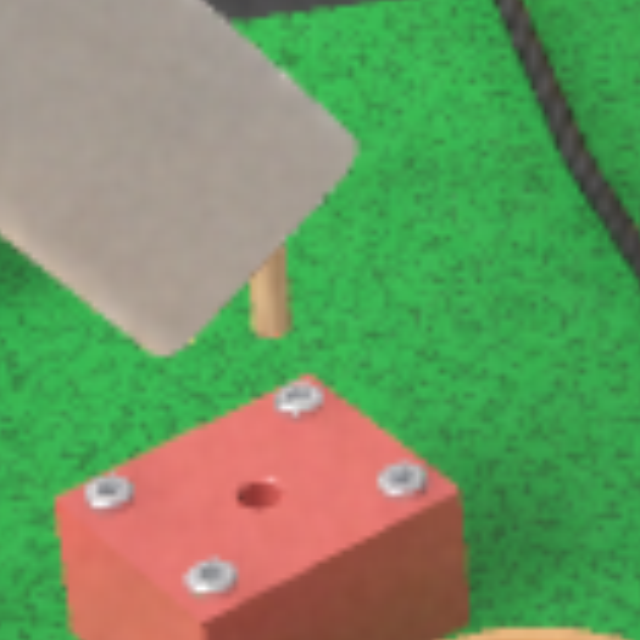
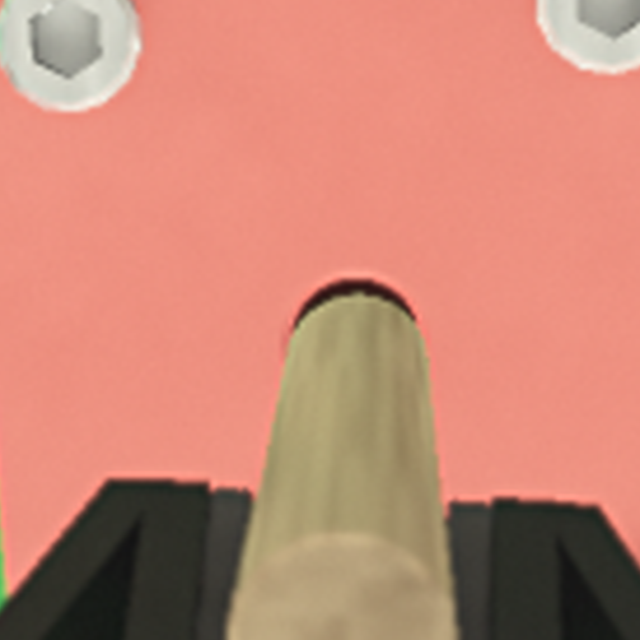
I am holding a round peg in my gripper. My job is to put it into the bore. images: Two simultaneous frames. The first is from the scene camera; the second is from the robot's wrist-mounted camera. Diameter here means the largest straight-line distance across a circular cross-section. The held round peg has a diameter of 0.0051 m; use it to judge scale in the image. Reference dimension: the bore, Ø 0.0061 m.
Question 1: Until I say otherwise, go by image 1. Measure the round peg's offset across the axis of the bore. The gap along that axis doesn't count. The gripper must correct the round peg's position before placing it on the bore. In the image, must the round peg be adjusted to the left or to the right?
To the left

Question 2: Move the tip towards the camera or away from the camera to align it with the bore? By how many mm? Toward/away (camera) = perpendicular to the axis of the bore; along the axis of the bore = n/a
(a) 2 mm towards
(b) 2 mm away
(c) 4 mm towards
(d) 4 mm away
a

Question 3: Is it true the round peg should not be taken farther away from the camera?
Yes
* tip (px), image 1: [273, 327]
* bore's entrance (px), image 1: [260, 493]
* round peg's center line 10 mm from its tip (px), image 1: [267, 267]
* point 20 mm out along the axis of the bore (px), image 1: [248, 376]
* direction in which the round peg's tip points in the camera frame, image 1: [0.01, 0.84, 0.54]
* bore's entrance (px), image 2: [354, 341]
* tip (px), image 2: [357, 364]
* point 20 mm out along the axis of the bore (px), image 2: [348, 438]
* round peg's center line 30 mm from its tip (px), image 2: [342, 620]
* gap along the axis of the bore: 26 mm
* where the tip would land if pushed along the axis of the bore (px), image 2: [363, 252]
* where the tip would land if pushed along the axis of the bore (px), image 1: [288, 482]

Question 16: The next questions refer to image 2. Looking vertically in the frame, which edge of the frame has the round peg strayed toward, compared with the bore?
The top edge

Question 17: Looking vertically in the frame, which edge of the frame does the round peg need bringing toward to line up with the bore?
The bottom edge
